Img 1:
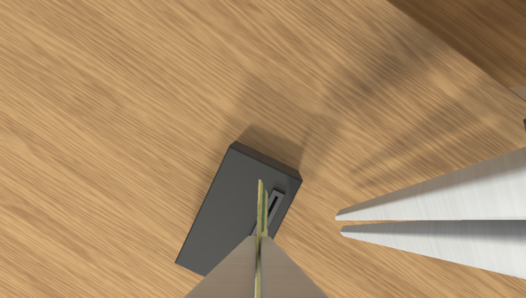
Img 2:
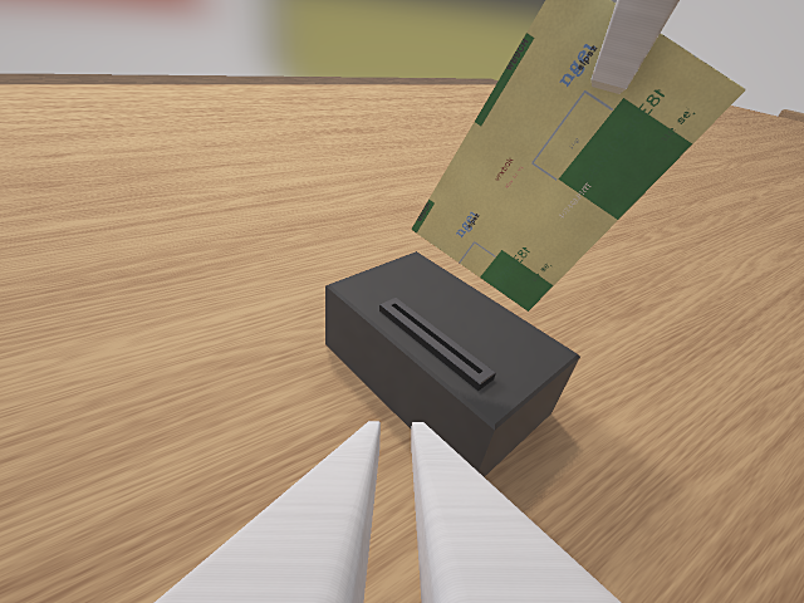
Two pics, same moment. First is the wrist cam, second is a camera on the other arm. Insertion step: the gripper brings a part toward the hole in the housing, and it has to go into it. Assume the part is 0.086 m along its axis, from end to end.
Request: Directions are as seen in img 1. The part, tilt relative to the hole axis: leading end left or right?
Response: Right
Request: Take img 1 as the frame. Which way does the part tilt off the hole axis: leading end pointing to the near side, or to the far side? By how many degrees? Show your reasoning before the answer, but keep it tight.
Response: Leading end at [266, 235]
50 mm back along its center line: [262, 240]
If it were straight, that would be at [264, 276]
The difference has a component of 32.1 px to the near side
At about 1.84 px/mm, that's 32.1 / 1.84 = 17.4 mm
Its back end leans asin(17.4 / 50) = 20° that way, so its leading end points to the far side
Answer: 20 deg to the far side
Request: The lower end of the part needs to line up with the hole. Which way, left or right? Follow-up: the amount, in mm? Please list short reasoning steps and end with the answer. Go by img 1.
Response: Leading end at [266, 235], hole at [262, 226]
Gap along the axis ≈ 40.9 mm
Pushed straight in, it lands at [267, 215]
Its miss has a component of 4.8 px right
Scale that way ≈ 1.23 px/mm
Offset = 4.8 / 1.23 = 3.9 mm
Answer: 3.9 mm left
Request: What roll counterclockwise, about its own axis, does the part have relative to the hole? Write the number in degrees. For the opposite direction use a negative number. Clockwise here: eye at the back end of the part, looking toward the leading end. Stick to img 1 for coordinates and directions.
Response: 25
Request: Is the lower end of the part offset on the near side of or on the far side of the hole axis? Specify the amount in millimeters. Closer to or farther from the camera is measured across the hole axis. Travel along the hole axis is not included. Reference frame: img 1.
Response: 9.6 mm to the near side
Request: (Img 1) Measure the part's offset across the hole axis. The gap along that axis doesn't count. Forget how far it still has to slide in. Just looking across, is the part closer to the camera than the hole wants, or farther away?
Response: closer
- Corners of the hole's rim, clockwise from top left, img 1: [275, 195], [278, 197], [249, 255], [246, 254]
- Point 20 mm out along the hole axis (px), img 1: [261, 236]
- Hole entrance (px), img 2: [433, 335]
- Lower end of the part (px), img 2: [469, 270]
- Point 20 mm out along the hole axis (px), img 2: [440, 300]
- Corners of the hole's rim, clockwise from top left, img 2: [390, 305], [395, 303], [483, 371], [479, 373]
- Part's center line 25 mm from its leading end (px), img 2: [508, 218]
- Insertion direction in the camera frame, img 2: [-0.11, 0.79, 0.60]
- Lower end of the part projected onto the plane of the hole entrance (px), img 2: [450, 348]
